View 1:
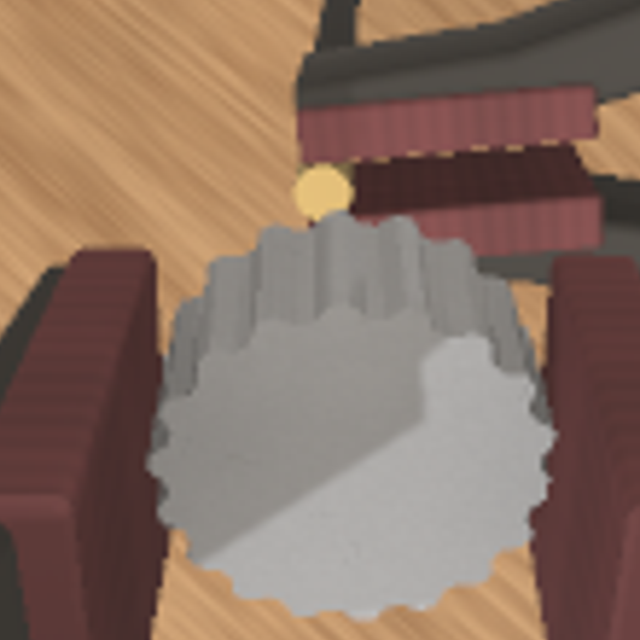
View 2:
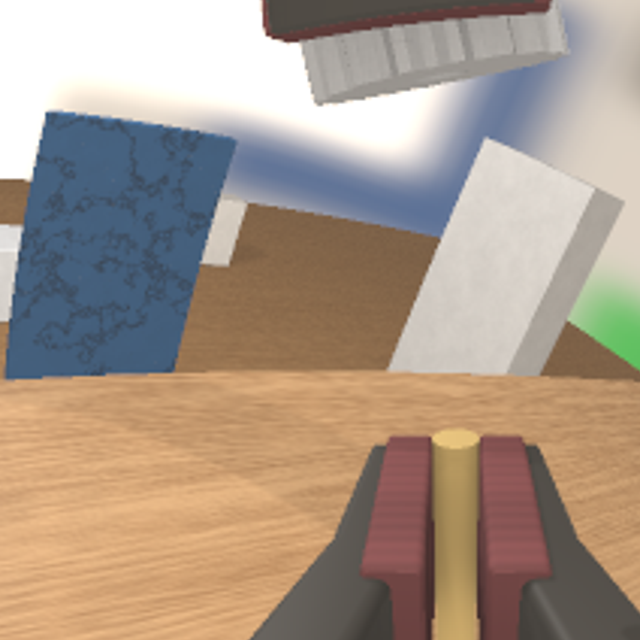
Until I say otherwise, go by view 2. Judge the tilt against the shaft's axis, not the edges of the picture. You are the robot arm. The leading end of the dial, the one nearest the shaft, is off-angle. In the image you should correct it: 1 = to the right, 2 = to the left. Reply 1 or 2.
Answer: 2
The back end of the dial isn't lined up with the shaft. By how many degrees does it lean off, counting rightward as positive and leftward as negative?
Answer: -12°
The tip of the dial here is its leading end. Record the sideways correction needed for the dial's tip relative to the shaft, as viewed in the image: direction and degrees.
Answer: Left, 12°
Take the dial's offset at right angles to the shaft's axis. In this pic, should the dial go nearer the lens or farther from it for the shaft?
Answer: Farther
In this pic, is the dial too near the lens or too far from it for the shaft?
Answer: Too near
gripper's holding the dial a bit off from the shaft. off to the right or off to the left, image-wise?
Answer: to the left
